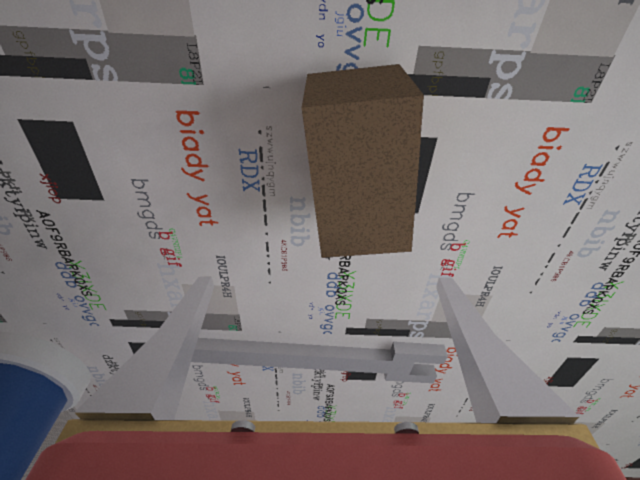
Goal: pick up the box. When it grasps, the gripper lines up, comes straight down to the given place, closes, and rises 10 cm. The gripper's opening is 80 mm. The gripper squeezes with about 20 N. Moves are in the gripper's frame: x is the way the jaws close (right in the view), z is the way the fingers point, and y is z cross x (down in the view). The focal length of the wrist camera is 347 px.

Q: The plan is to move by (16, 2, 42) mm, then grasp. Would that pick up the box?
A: Yes
